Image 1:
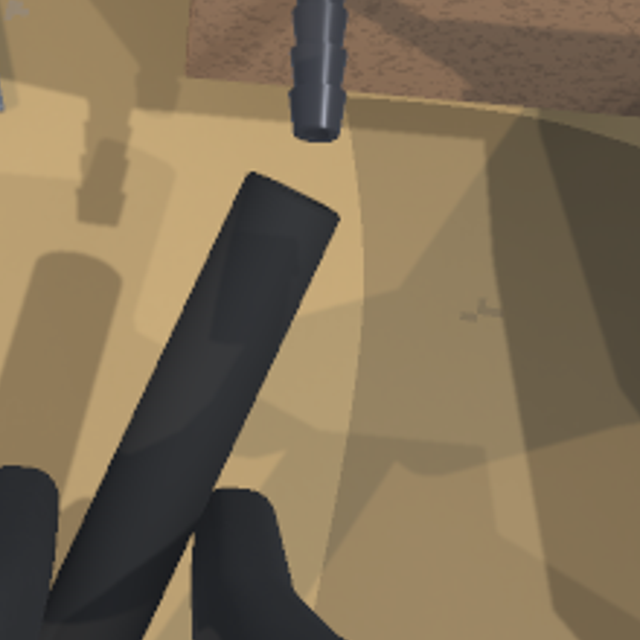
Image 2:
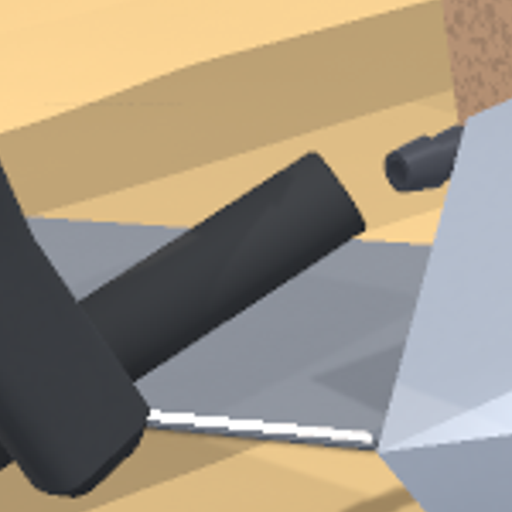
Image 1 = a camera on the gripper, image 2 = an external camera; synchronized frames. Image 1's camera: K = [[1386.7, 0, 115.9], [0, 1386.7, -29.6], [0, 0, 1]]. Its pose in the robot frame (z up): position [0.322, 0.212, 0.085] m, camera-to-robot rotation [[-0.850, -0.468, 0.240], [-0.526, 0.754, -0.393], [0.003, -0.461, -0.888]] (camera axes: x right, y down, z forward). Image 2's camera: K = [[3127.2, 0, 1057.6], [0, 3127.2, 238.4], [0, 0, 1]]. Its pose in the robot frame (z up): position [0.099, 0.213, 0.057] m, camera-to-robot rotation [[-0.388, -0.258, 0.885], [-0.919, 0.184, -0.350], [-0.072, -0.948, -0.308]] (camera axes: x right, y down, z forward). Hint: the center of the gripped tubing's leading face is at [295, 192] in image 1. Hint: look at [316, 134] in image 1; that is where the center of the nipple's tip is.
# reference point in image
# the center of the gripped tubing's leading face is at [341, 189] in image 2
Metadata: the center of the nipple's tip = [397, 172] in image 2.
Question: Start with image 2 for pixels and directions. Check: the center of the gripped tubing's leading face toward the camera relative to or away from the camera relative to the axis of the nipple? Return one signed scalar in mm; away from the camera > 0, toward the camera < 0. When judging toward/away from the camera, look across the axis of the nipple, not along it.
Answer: 1
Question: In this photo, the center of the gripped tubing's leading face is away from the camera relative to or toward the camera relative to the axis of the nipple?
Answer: Away
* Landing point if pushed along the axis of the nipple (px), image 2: [387, 173]
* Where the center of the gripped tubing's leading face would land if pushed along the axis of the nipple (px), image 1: [297, 134]
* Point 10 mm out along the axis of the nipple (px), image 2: [288, 208]
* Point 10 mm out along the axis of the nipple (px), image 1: [312, 273]
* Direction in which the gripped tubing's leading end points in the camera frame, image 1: [0.43, -0.90, 0.03]
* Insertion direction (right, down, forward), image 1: [0.09, -0.88, 0.46]
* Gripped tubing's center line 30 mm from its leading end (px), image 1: [109, 586]
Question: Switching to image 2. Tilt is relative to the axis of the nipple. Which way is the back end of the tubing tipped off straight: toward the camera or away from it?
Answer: The back end is tipped away from the camera.
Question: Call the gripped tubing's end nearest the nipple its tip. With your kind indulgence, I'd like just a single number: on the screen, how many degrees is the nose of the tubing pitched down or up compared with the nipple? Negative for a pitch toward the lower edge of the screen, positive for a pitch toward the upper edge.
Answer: +15°
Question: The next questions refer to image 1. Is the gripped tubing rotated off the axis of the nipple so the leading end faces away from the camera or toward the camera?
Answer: Toward
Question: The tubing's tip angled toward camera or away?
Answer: toward
